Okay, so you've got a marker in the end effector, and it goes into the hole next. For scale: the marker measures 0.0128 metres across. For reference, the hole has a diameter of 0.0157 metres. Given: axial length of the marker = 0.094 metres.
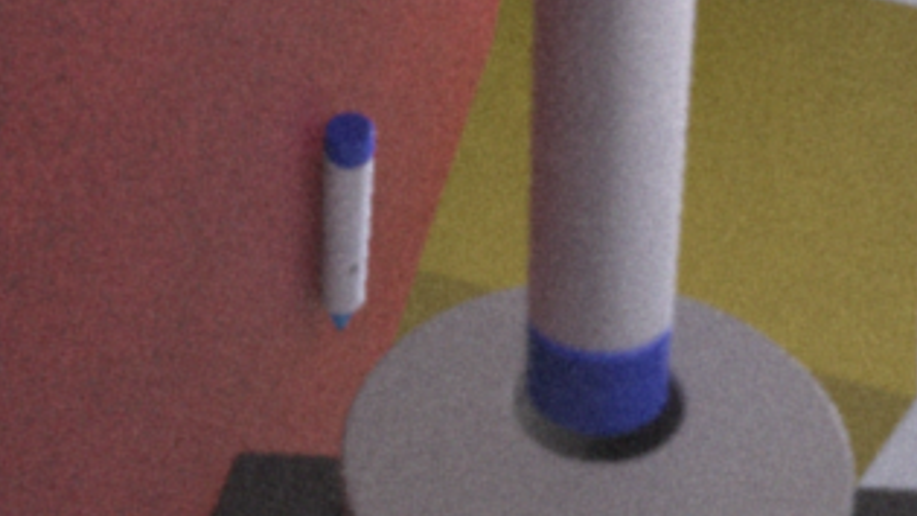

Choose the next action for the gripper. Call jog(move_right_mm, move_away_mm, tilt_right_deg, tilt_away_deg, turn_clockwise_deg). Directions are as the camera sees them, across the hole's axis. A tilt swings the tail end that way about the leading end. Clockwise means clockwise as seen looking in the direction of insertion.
jog(0.2, 0.5, 0, -5, 0)
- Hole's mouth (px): (597, 396)
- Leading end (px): (595, 395)
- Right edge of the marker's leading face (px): (654, 399)
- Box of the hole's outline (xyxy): [511, 340, 683, 460]
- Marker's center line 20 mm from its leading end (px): (603, 202)
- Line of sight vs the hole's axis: 48°
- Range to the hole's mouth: 12.9 cm
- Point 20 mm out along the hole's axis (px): (607, 214)
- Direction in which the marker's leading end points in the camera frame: [-0.02, 0.92, 0.38]
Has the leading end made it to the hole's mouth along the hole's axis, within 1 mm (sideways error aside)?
Yes
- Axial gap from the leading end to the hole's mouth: 0.5 mm
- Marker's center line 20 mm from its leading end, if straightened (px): (604, 212)
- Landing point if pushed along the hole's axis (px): (595, 400)
